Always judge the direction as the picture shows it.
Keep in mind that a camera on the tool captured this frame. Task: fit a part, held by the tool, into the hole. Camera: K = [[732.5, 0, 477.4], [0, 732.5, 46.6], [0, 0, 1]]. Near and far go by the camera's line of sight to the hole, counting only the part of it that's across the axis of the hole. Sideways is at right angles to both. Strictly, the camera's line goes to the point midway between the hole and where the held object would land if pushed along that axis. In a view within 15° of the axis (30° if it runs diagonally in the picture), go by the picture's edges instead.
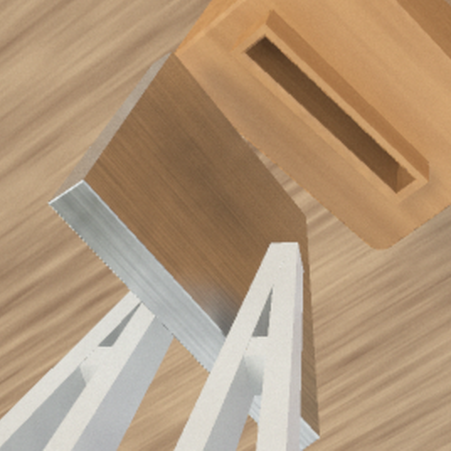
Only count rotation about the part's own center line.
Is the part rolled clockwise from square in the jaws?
No
